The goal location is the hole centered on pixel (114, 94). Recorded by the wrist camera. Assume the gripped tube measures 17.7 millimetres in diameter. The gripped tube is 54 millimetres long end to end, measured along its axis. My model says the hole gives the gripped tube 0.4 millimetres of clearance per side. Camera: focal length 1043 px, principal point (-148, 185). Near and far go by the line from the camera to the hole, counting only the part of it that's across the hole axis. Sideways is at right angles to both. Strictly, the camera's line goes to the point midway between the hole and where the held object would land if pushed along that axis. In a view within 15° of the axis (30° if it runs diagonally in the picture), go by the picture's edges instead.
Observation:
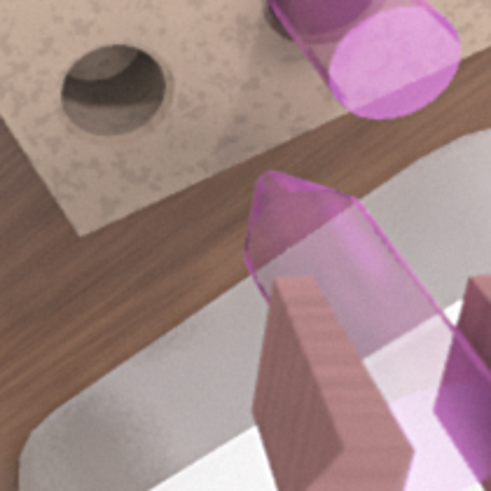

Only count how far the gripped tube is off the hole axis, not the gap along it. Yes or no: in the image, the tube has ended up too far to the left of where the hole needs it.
No
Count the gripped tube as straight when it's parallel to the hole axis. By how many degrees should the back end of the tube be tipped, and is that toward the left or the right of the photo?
3.0°, toward the left.
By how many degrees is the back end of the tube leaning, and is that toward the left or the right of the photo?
3.0°, toward the right.
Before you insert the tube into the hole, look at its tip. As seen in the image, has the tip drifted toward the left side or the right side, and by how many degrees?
The left side, 3.0 degrees
